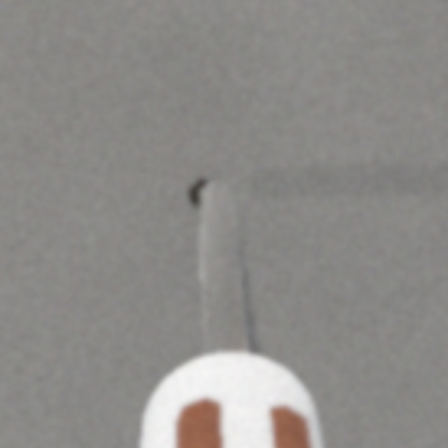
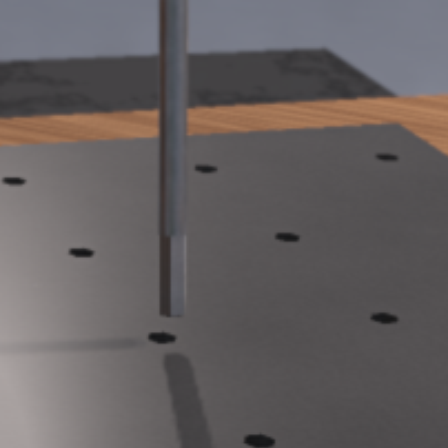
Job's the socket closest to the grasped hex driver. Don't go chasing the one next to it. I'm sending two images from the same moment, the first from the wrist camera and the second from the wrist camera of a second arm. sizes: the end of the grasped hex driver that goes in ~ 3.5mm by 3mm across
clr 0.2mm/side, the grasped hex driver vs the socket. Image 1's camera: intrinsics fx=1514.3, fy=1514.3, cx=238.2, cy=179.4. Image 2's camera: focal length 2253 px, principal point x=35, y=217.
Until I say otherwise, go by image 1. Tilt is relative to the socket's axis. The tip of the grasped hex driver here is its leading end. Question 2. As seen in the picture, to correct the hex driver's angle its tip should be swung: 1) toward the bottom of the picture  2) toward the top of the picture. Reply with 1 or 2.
1
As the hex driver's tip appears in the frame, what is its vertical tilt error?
Tip tilted up
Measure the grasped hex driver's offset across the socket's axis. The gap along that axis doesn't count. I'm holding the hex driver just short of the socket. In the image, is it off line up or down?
up
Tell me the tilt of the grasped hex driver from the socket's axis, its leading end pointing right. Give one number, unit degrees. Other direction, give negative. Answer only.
10
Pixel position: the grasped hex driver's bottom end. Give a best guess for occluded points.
x=216, y=194
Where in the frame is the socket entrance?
x=205, y=195
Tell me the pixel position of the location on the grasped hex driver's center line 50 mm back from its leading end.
x=230, y=421
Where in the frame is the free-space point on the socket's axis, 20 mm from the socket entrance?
x=244, y=255
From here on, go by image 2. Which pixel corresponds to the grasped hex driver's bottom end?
x=172, y=314
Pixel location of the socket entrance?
x=161, y=337
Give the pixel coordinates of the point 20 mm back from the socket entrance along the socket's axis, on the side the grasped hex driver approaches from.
x=172, y=183
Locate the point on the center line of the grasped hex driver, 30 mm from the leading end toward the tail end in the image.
x=173, y=69
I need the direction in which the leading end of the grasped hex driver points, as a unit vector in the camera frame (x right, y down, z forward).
[0.01, 0.98, 0.18]
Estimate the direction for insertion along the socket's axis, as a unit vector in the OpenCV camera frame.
[-0.05, 0.94, 0.34]
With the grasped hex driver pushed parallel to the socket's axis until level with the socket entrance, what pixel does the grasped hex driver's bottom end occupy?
x=170, y=339
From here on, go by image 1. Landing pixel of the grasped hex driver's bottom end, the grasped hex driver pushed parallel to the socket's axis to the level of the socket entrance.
x=210, y=185
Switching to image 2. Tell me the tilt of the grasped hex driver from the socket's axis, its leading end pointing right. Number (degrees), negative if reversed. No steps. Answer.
4
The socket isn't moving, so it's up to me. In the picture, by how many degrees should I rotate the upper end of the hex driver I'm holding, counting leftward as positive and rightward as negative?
-4°
